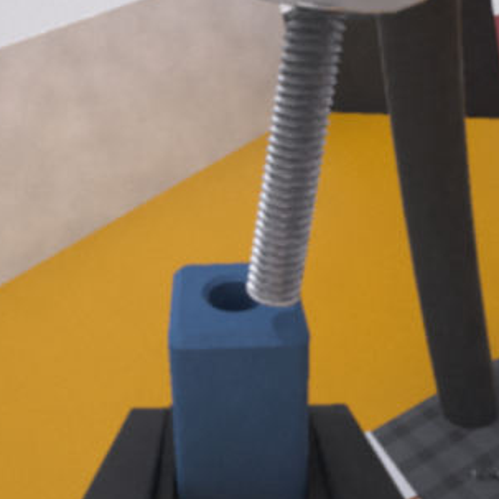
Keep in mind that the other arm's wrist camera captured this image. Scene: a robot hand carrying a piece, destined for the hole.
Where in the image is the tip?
(273,293)
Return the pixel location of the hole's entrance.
(234,292)
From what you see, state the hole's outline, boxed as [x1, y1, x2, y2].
[207, 276, 262, 308]
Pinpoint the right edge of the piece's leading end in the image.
(299,296)
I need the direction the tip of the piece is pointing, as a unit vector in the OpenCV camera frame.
[-0.11, 0.95, 0.28]
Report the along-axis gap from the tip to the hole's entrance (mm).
3.6 mm
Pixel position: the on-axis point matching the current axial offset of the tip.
(234,266)
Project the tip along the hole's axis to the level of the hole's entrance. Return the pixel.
(273,320)
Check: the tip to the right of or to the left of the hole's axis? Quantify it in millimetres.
right, 4.4 mm
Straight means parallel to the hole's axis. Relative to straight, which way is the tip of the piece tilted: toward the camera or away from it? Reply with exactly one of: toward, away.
toward
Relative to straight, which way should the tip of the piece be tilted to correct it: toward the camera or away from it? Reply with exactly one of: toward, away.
away
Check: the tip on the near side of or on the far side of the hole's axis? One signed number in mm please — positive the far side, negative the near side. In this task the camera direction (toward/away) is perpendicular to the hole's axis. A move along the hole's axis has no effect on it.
-5.7
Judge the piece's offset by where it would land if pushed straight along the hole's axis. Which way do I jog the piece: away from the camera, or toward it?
away
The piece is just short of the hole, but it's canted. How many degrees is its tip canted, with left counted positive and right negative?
+8.1°
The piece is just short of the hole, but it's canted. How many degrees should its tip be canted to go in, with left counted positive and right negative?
-8.1°
